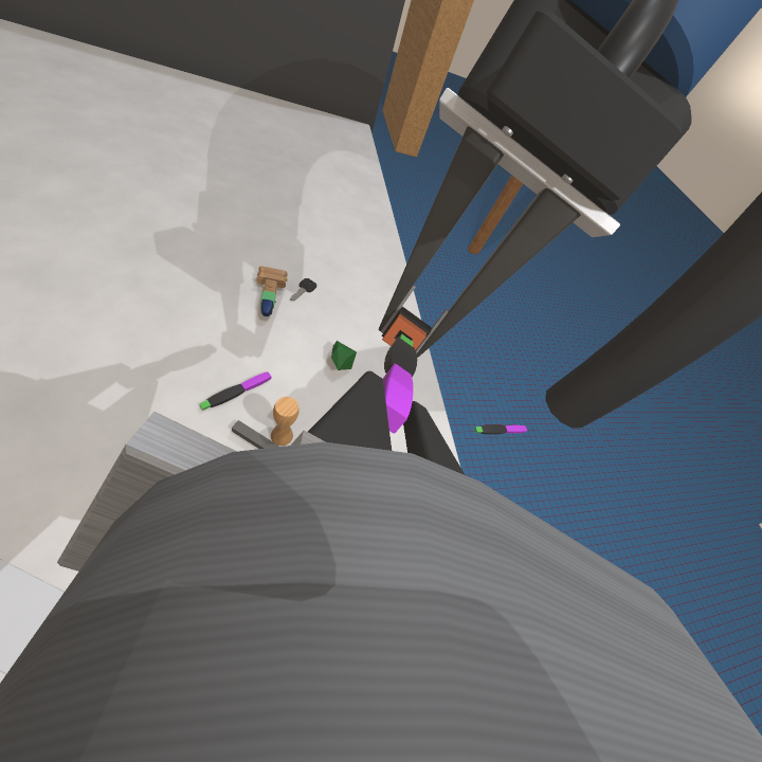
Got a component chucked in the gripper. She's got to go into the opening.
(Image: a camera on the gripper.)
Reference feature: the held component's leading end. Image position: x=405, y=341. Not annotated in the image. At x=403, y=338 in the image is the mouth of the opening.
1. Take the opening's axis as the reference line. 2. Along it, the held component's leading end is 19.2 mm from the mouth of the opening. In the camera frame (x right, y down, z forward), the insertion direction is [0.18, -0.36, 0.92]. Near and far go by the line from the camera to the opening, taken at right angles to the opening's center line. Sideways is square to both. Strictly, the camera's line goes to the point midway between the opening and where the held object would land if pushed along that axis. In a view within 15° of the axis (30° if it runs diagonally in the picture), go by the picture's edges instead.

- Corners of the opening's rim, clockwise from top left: x=400, y=330, x=411, y=339, x=406, y=346, x=394, y=338
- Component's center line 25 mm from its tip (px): x=401, y=357
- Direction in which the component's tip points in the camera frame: [0.12, -0.38, 0.92]
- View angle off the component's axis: 15.8°
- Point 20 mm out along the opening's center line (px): x=398, y=348
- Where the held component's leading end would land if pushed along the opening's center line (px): x=409, y=332
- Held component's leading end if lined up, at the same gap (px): x=398, y=348

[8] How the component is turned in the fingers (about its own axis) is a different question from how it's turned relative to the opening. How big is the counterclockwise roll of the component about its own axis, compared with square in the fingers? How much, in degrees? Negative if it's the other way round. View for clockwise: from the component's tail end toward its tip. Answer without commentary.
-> 4.7

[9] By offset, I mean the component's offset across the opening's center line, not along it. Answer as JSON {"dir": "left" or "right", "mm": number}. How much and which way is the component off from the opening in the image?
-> {"dir": "right", "mm": 1.3}

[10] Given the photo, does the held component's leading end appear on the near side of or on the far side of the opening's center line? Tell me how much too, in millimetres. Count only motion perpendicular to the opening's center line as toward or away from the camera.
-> Near side, 4.6 mm

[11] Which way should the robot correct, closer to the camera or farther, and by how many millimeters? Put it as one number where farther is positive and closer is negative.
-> +4.6 mm
